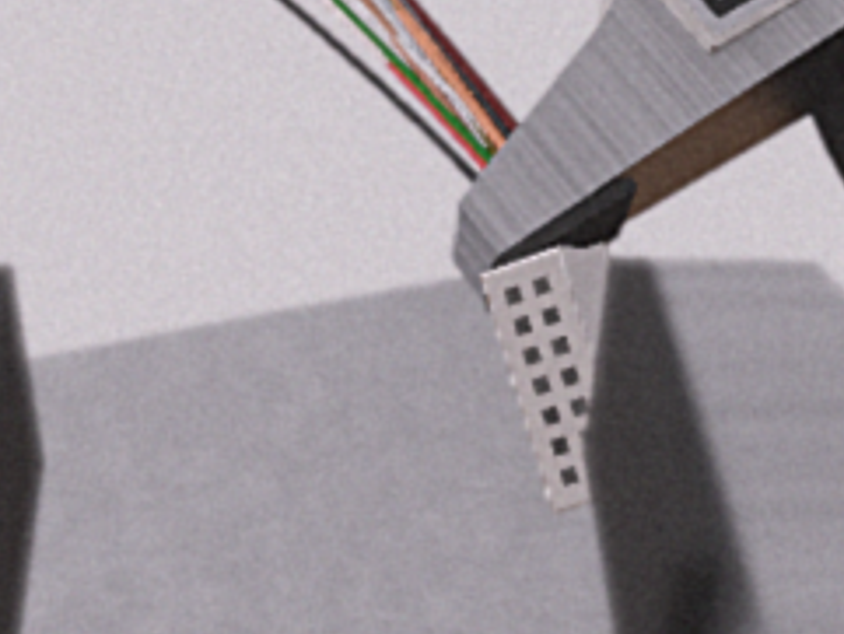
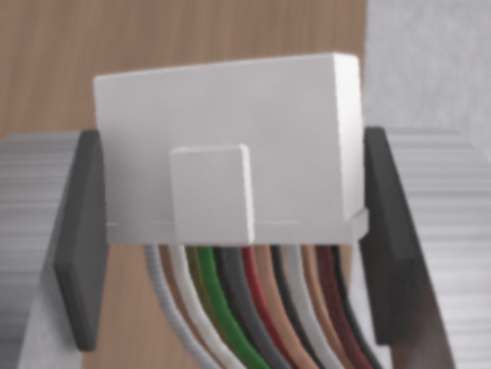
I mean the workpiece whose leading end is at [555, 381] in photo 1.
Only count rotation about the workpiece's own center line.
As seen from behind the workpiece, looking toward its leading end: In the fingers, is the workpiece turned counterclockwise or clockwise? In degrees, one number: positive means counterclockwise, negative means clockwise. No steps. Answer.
23
